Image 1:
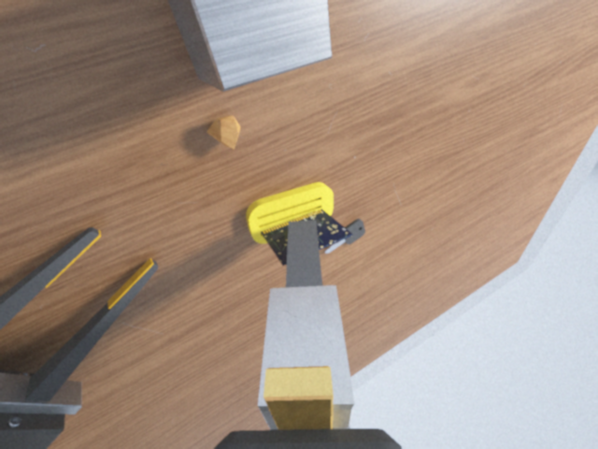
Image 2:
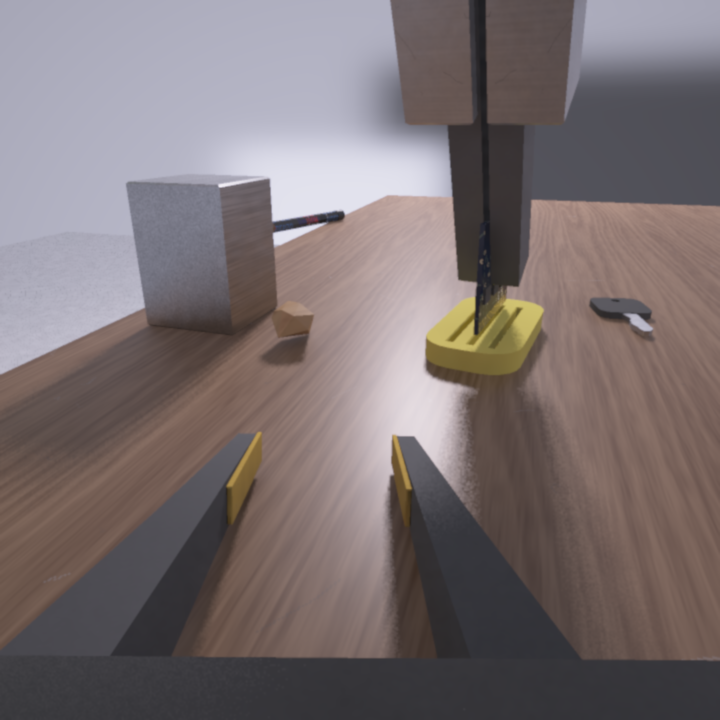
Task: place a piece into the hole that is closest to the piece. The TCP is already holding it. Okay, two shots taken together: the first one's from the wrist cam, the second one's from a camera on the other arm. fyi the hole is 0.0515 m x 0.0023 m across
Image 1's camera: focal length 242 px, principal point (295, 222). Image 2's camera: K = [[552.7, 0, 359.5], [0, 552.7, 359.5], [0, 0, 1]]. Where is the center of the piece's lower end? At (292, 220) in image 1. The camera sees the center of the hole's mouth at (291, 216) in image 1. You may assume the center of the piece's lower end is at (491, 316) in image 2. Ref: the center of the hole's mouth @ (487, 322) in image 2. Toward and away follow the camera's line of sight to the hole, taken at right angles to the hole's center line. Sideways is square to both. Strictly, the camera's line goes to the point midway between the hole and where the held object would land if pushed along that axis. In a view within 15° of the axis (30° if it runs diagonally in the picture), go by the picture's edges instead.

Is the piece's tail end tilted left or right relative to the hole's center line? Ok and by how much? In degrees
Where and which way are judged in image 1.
2.0° right

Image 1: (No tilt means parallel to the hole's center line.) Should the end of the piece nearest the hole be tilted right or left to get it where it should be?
right

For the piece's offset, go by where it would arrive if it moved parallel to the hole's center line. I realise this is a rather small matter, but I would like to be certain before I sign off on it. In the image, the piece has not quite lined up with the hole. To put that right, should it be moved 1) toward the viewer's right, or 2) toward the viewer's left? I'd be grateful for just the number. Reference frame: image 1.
1

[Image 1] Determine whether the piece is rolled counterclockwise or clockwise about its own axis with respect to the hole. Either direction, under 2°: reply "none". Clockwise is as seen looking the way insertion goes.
none

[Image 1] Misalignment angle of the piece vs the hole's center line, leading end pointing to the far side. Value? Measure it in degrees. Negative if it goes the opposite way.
0.8
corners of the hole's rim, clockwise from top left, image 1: (258, 226), (321, 205), (321, 207), (259, 228)
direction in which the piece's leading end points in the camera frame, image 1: [-0.45, -0.48, 0.75]
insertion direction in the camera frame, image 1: [-0.43, -0.51, 0.74]
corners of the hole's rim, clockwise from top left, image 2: (499, 304), (505, 305), (473, 344), (466, 343)
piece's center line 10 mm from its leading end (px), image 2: (493, 290)
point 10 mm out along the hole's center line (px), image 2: (490, 298)
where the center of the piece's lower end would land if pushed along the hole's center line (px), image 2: (490, 324)
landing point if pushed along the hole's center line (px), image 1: (290, 218)

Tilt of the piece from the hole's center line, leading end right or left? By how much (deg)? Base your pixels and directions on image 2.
1.3° right
